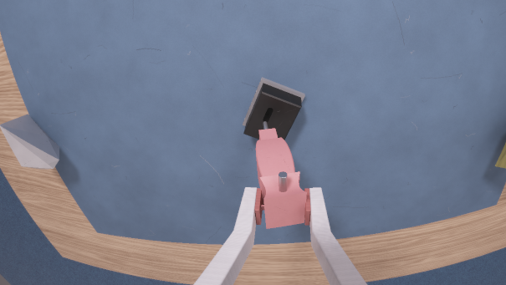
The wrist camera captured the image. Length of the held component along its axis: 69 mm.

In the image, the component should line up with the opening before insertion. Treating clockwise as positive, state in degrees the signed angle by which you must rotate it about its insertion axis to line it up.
+23°
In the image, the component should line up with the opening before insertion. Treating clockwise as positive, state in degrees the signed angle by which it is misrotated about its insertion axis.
-23°
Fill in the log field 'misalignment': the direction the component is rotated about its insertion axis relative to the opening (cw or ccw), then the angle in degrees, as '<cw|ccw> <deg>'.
ccw 23
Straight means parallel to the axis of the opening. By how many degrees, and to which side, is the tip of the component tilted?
13° to the left
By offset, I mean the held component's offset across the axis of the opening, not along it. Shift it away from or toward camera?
Toward
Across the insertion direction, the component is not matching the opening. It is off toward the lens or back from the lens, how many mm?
Back from the lens, 3.9 mm.
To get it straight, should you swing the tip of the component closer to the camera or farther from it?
farther
